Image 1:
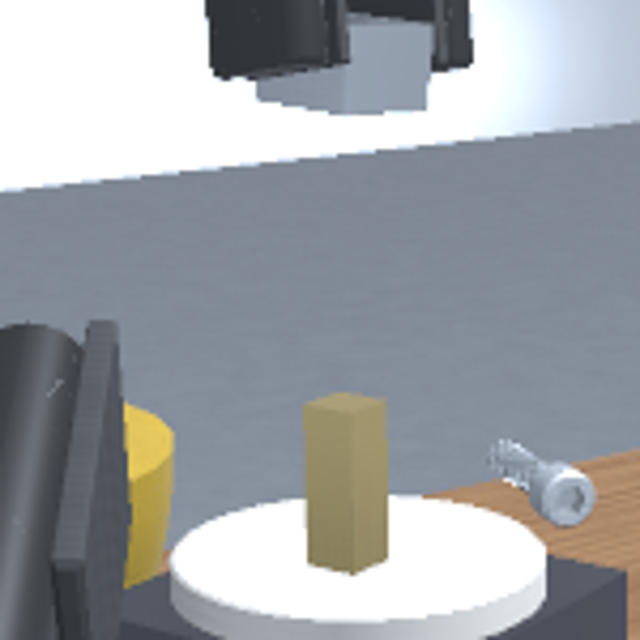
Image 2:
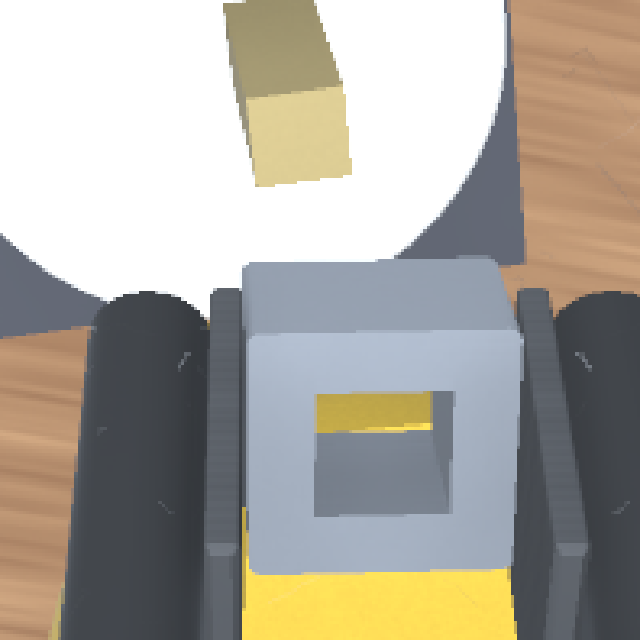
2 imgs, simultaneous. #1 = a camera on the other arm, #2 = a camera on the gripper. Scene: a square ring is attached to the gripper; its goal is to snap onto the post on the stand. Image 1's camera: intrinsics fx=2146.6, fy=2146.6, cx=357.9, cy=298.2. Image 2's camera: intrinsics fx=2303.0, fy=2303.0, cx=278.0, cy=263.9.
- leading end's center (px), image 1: (340,106)
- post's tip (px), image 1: (345,402)
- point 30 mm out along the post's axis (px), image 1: (341,206)
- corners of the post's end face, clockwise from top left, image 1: (303,404), (339,391), (386,399), (351,413)
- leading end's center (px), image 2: (368,374)
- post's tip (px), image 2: (300,137)
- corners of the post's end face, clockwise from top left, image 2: (245,99), (344,85), (353,175), (256,189)
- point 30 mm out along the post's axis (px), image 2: (342,285)
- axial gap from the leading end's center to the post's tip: 45 mm
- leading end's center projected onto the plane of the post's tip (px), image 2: (299,136)
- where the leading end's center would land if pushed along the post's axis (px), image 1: (346,402)

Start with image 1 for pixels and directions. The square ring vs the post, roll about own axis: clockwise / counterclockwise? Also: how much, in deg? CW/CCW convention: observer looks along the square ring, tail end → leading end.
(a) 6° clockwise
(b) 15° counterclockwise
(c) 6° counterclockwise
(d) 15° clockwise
a

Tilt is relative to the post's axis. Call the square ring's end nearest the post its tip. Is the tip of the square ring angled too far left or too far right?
Too far left

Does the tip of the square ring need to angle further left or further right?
Further right

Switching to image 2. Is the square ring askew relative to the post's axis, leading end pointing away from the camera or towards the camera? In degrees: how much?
4° away

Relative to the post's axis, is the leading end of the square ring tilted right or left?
right
